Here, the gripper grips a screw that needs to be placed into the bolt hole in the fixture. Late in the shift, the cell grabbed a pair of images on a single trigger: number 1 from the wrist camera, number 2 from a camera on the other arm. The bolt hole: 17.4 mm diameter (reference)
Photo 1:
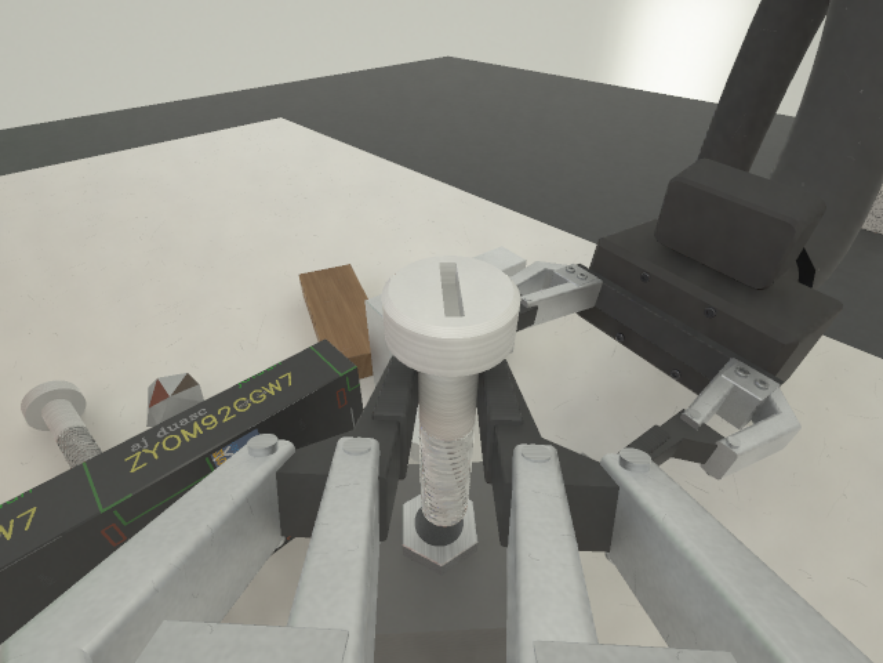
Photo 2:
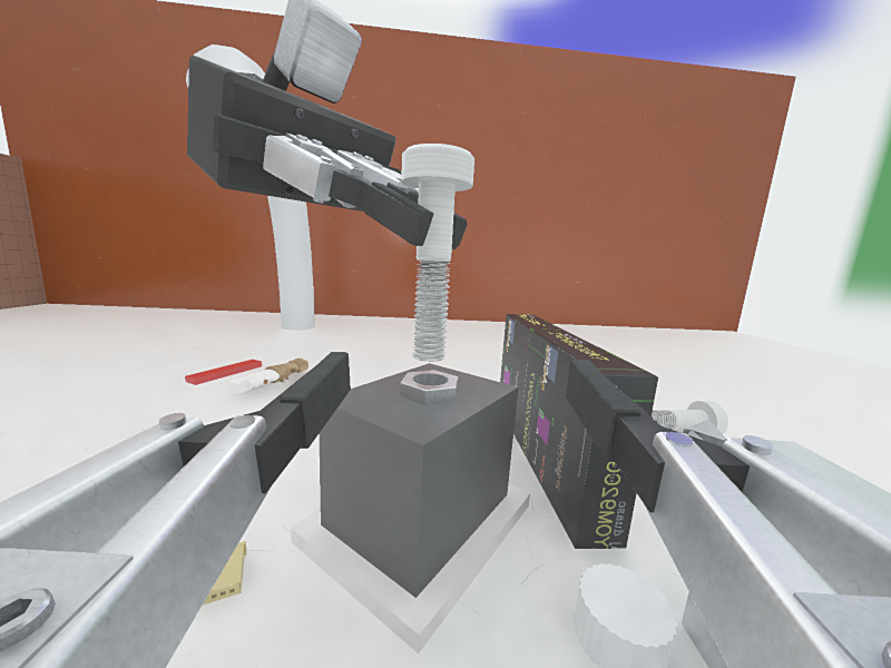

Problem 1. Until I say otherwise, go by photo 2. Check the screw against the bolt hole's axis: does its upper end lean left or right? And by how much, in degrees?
0.0 degrees

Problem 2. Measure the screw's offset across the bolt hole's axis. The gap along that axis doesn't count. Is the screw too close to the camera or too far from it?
Too close

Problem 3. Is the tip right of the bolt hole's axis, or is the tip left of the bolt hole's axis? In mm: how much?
Left, 1.2 mm

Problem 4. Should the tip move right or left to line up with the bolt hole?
Right
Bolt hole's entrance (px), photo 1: [439, 521]
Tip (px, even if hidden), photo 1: [444, 505]
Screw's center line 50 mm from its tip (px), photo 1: [447, 406]
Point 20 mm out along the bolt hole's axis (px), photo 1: [439, 490]
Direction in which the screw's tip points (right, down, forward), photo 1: [0.00, 0.78, 0.63]
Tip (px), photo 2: [428, 357]
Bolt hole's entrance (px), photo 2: [430, 379]
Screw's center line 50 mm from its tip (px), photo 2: [434, 248]
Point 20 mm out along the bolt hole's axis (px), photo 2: [432, 338]
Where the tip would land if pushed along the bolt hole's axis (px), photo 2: [427, 379]
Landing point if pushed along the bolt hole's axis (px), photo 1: [443, 522]
